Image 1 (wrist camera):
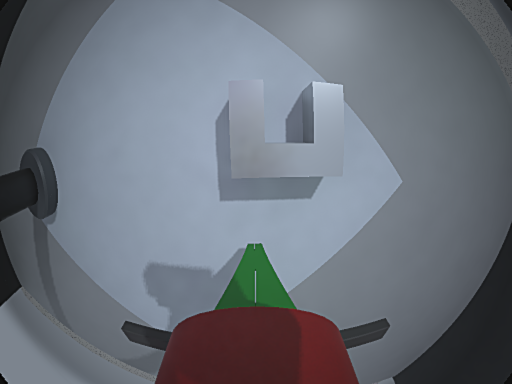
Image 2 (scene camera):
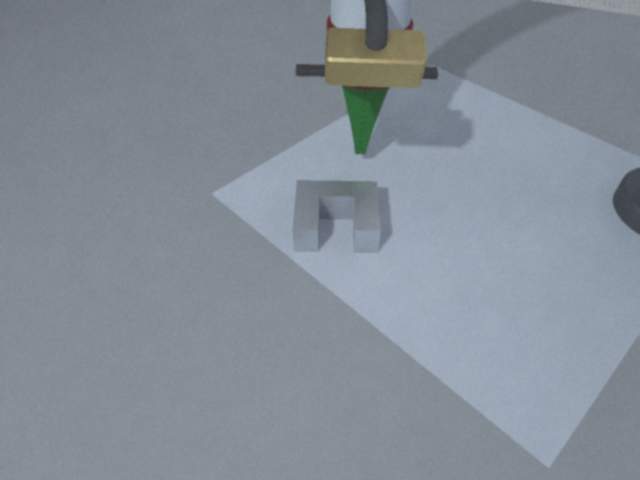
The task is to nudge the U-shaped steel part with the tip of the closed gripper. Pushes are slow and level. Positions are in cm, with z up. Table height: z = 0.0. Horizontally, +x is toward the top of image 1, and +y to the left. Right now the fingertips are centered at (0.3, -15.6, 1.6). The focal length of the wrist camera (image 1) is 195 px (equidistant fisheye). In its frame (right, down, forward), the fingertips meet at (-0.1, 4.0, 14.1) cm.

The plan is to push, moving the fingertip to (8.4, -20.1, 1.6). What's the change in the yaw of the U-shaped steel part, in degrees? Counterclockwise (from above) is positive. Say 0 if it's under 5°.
32

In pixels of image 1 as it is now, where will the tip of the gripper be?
(322, 133)

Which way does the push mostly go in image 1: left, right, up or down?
up

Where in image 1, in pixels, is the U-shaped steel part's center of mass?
(286, 134)

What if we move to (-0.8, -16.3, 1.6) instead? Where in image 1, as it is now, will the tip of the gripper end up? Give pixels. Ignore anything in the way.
(263, 257)
